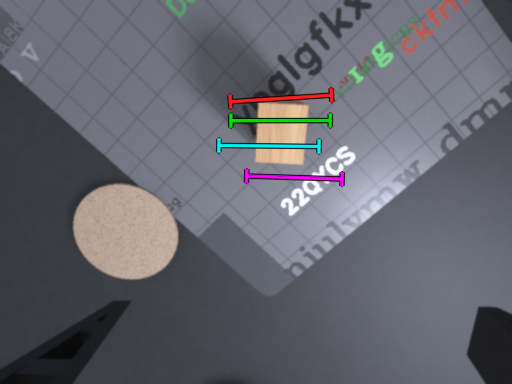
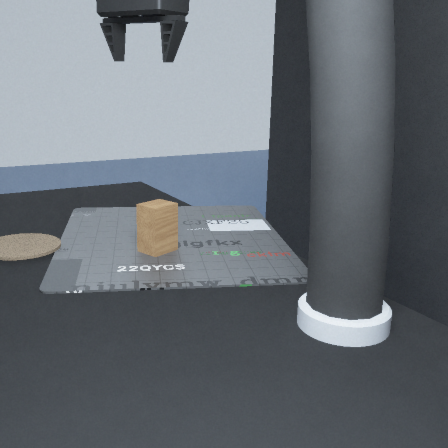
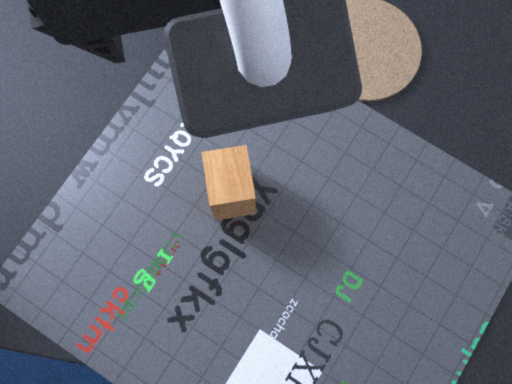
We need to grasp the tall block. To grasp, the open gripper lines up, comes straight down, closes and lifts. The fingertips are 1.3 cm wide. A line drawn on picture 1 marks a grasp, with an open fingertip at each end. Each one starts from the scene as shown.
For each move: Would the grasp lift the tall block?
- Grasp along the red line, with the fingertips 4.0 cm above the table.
Yes
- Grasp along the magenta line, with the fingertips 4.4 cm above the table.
No
